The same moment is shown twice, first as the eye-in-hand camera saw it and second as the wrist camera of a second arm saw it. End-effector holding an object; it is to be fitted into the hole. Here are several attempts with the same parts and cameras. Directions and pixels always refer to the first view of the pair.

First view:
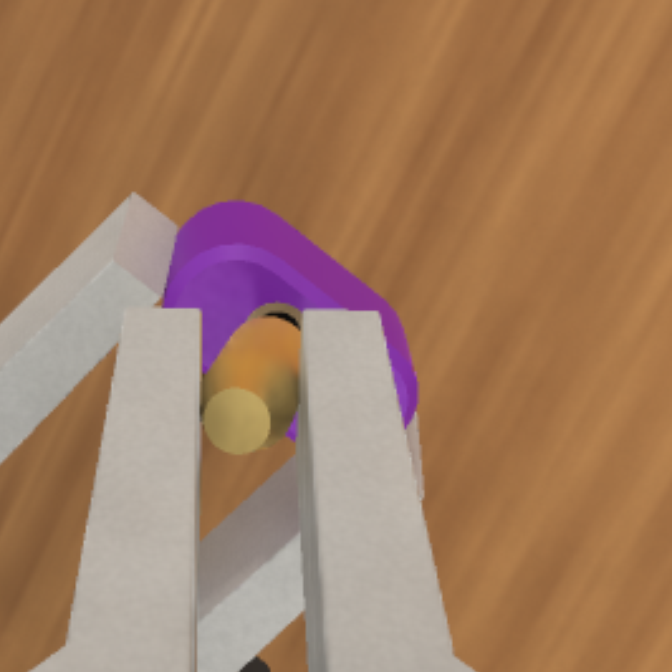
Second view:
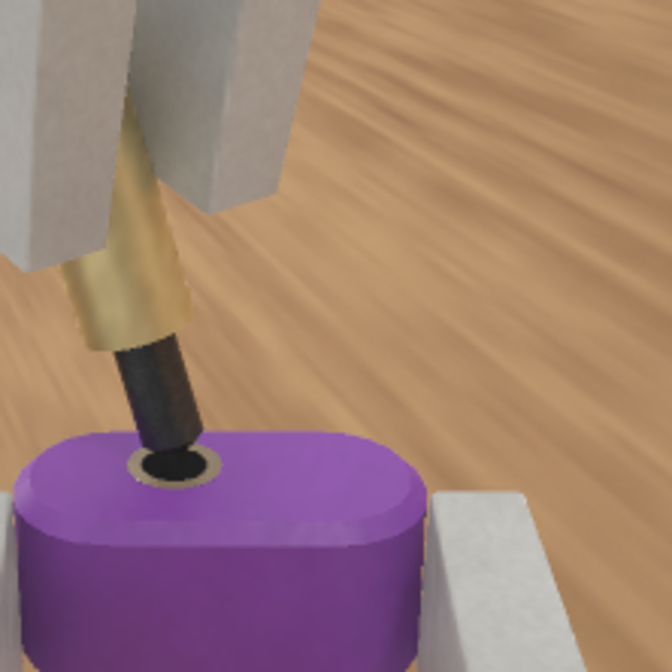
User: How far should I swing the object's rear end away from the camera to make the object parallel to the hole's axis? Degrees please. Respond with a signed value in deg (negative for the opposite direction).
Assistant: 15.2
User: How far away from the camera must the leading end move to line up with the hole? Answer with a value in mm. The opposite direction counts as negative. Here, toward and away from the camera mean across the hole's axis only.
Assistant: 0.0
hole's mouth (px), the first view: (276, 332)
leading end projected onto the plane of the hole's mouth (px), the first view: (277, 332)

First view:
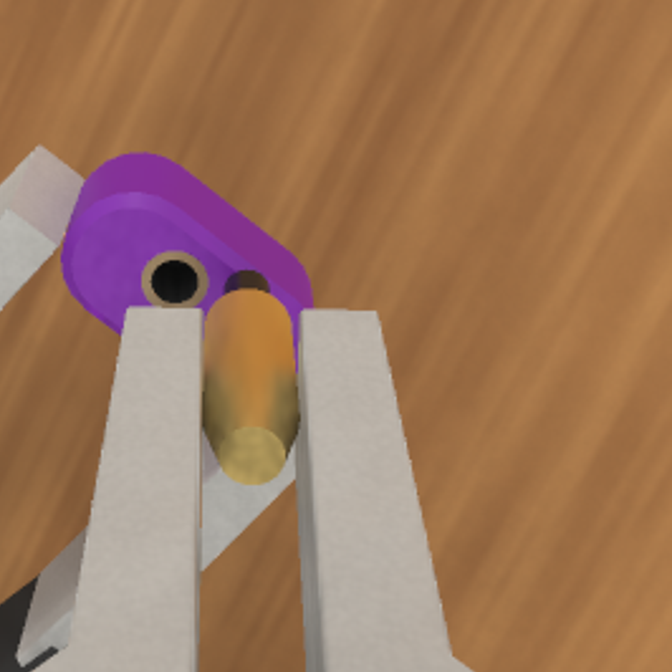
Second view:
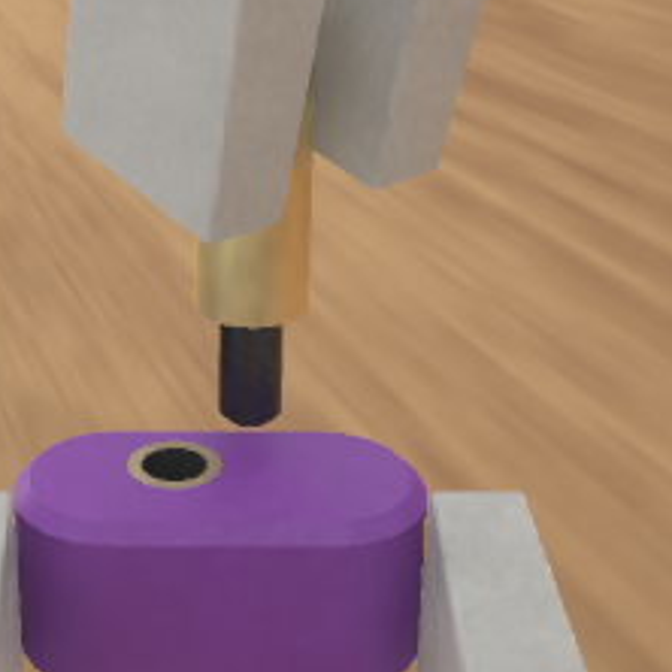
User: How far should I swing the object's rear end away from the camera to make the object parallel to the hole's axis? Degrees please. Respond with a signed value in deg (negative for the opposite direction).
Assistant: 0.0
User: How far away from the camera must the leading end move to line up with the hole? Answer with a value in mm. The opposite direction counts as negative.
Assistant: 0.2
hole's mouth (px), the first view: (174, 281)
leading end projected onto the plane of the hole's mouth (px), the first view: (246, 282)

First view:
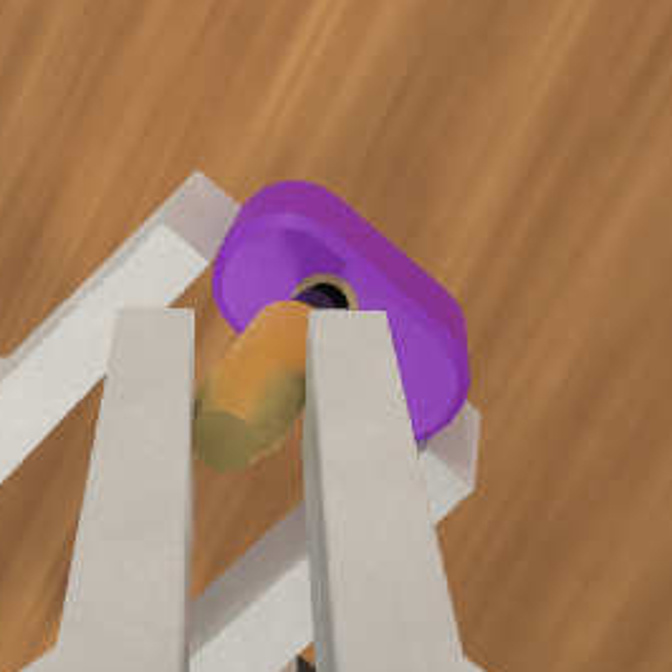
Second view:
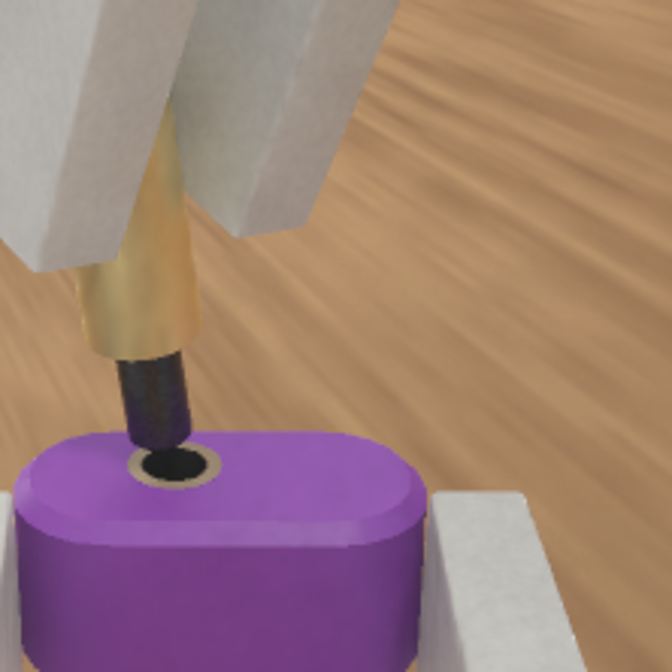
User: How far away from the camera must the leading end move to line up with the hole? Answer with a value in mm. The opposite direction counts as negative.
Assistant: 0.3
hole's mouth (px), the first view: (324, 305)
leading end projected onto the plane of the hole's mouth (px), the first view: (315, 301)

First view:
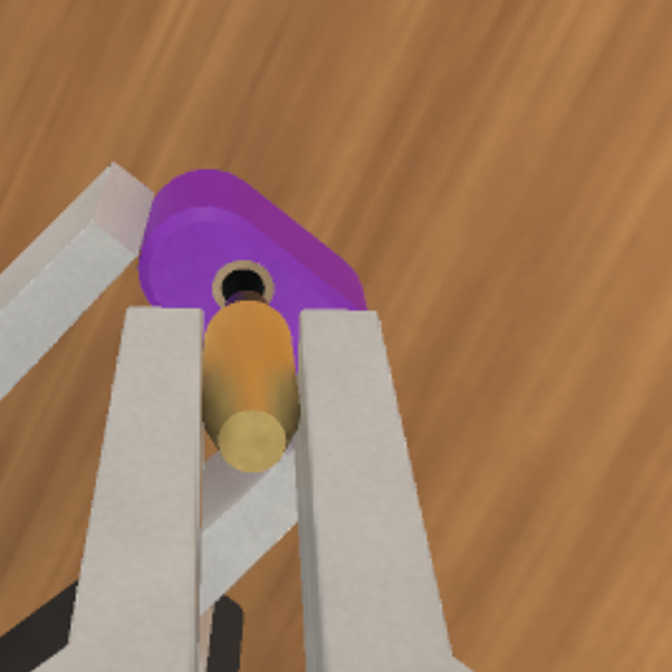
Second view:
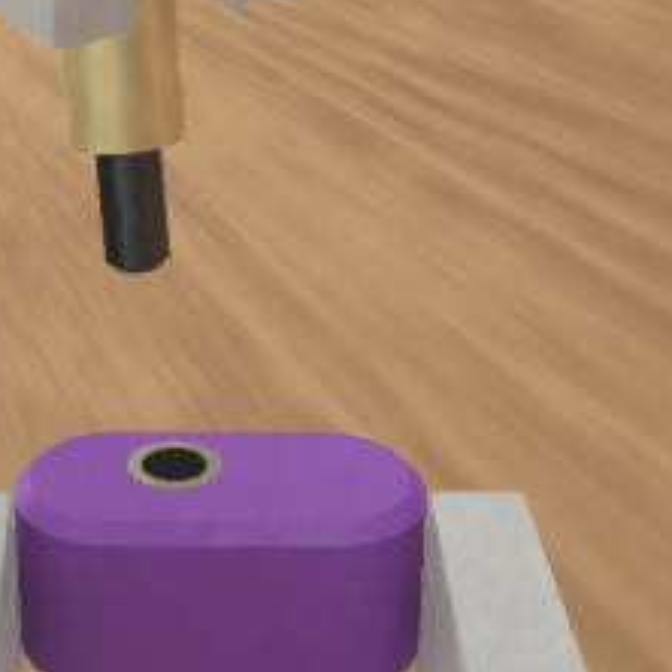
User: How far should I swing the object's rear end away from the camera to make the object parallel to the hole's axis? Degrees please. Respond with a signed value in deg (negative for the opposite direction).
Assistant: 6.5
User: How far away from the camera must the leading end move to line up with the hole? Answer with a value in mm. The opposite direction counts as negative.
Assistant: 4.8
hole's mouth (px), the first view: (243, 288)
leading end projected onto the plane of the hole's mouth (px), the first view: (244, 254)

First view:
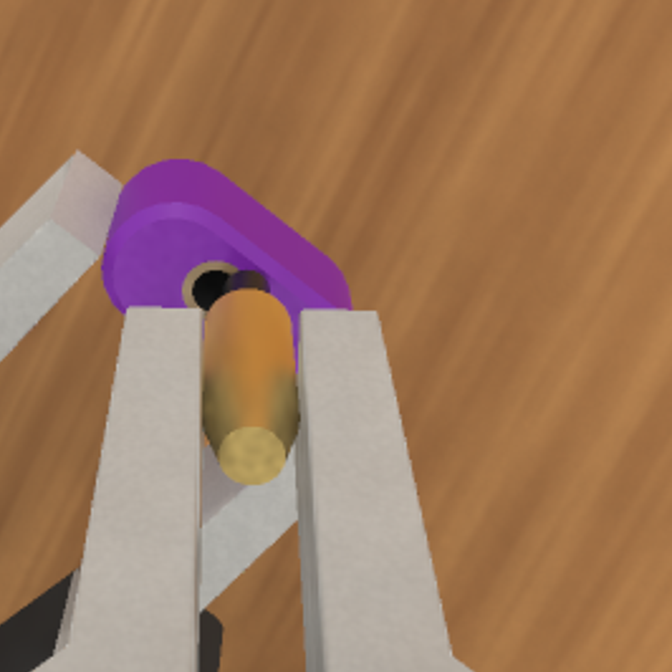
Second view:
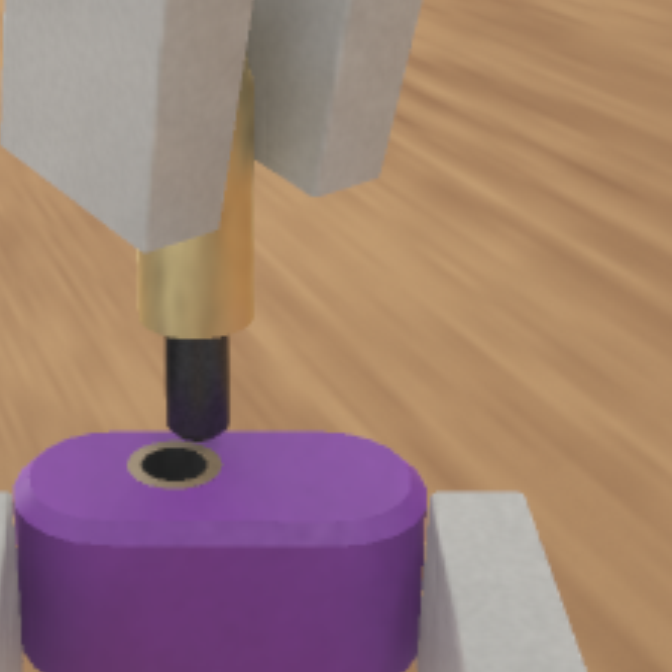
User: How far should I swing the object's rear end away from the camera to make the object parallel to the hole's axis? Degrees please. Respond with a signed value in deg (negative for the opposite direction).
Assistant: 1.6
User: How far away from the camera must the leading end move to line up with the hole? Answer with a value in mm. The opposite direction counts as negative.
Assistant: 1.2
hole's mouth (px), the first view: (215, 291)
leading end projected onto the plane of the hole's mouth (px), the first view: (246, 282)

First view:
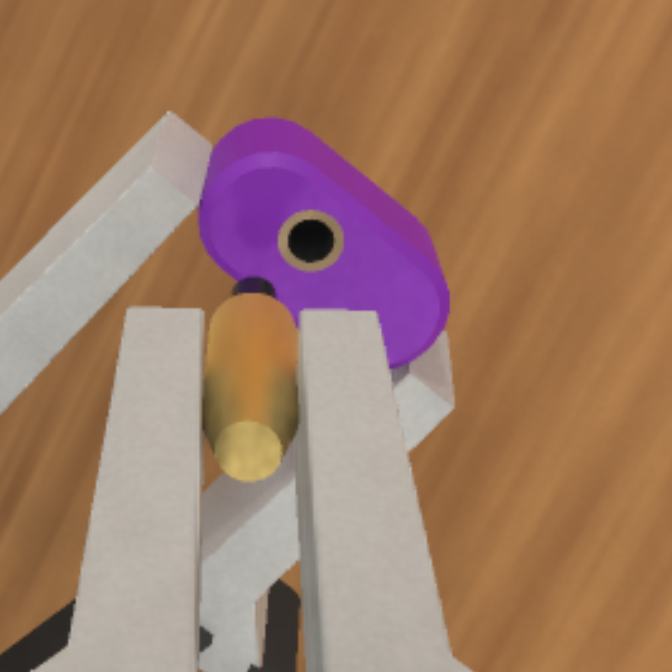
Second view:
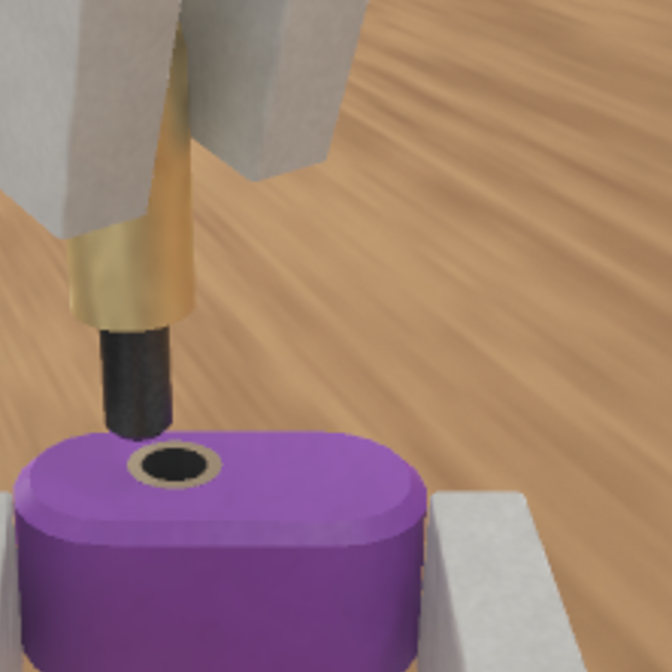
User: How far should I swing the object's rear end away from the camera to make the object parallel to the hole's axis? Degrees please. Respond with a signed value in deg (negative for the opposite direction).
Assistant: 1.4
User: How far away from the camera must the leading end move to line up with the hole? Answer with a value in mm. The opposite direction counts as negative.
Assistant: -3.5
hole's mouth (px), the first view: (310, 240)
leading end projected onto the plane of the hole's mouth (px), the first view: (253, 270)
